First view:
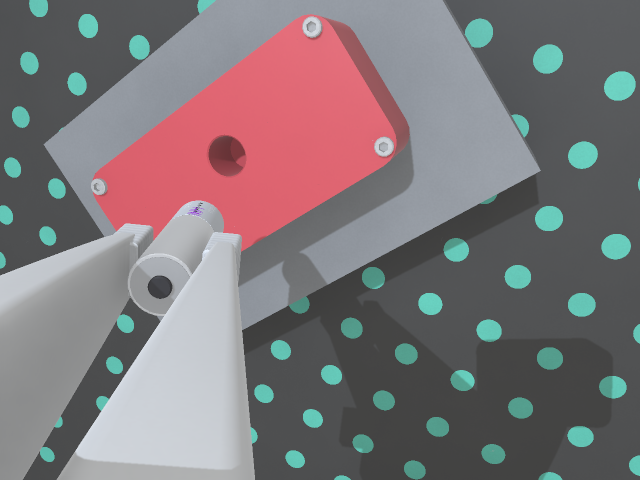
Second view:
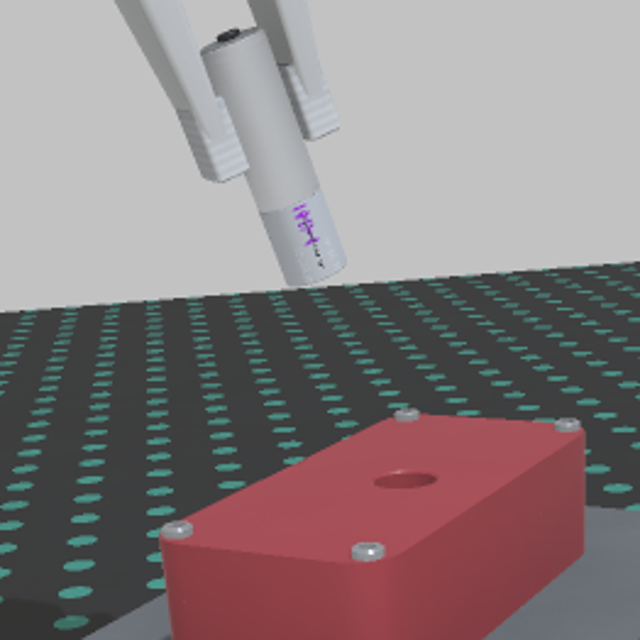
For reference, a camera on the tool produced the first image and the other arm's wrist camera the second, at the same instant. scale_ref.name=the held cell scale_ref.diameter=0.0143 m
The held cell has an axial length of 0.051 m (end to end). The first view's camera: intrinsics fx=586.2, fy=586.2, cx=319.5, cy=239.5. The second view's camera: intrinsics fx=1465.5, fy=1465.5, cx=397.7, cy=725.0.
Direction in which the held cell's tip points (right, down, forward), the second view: [0.32, 0.79, 0.52]
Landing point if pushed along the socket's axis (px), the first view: [258, 193]
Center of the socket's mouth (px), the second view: [405, 479]
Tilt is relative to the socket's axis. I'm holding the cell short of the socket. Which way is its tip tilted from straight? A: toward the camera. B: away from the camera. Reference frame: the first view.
B
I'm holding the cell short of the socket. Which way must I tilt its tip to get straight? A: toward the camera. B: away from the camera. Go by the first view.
A
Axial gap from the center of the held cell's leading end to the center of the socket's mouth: 45.7 mm
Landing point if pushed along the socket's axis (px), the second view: [332, 476]
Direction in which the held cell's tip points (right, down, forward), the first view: [-0.03, -0.29, 0.96]
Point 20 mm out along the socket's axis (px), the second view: [400, 391]
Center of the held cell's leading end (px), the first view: [199, 224]
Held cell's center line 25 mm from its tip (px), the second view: [275, 161]
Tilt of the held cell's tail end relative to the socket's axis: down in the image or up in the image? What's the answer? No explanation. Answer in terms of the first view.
Down
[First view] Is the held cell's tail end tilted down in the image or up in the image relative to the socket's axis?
Down
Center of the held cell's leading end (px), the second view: [317, 273]
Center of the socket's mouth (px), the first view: [226, 156]
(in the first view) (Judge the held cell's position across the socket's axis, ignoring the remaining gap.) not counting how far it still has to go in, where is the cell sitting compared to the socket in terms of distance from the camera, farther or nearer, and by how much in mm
nearer, 6.0 mm
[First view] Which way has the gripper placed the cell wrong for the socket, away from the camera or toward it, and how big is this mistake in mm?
Toward the camera, 6.0 mm.
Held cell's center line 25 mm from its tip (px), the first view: [183, 250]
